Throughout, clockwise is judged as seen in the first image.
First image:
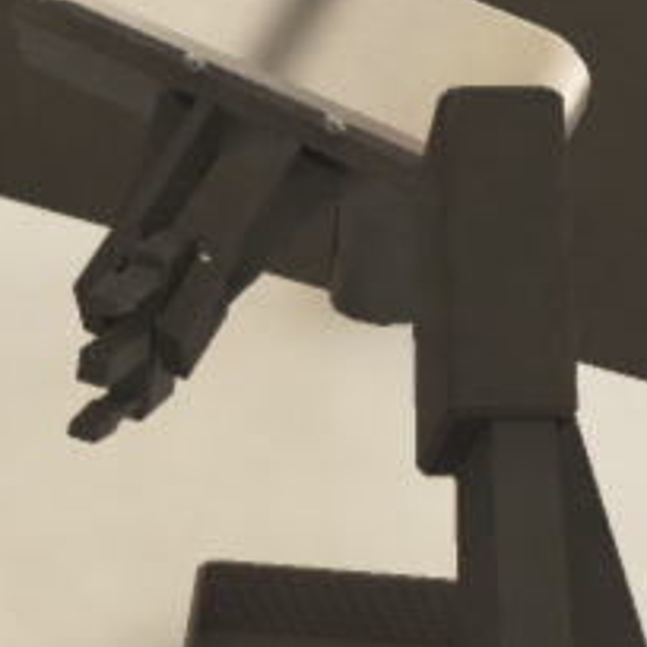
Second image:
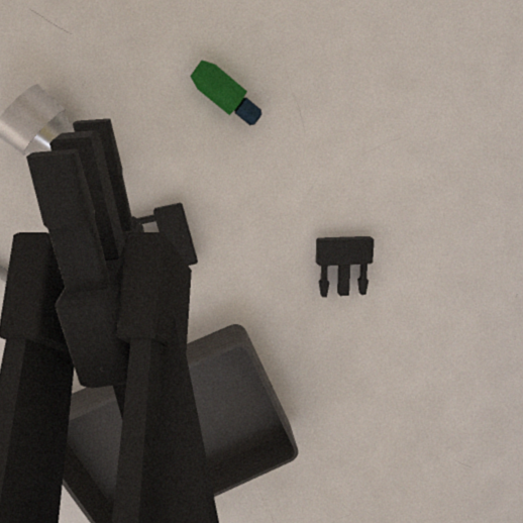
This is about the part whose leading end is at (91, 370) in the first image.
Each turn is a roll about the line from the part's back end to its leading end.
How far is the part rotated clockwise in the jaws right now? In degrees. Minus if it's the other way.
-9
